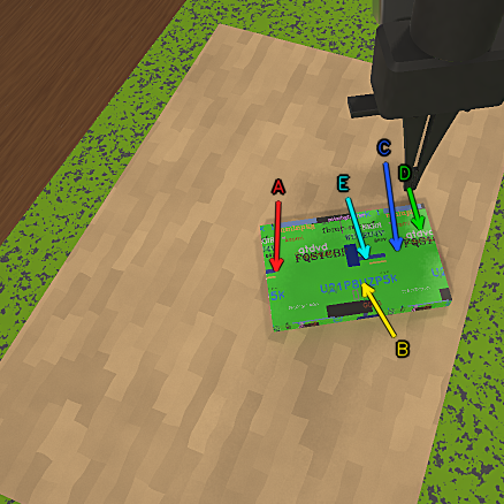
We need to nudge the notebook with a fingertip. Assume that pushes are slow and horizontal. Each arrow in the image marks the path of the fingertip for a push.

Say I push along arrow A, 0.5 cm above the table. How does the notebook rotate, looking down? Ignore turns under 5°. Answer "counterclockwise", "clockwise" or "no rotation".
counterclockwise
